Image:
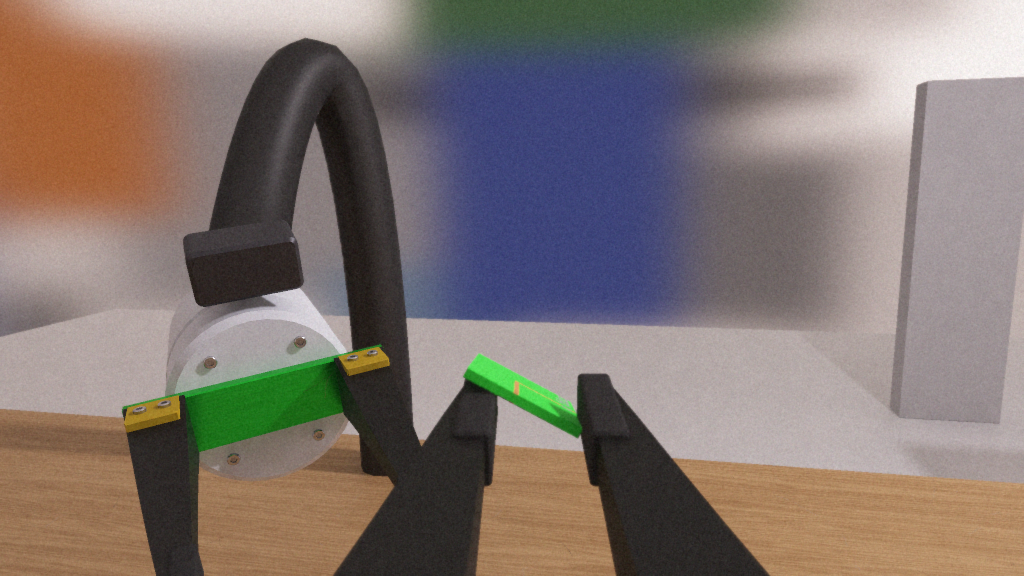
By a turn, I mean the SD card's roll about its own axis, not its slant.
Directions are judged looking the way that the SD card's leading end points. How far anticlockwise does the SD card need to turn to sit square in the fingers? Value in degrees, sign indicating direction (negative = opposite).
28
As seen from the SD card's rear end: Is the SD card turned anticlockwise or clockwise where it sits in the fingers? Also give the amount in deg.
clockwise, 28 deg
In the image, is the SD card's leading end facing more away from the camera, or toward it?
away
